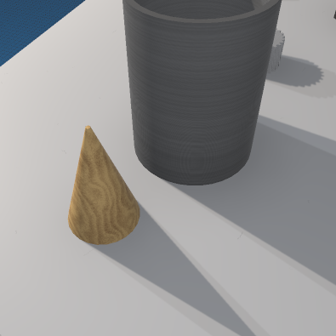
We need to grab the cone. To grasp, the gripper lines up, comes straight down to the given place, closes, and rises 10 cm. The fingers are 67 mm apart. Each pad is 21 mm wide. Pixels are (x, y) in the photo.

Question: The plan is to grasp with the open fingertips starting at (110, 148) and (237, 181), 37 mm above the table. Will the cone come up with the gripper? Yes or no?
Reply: No
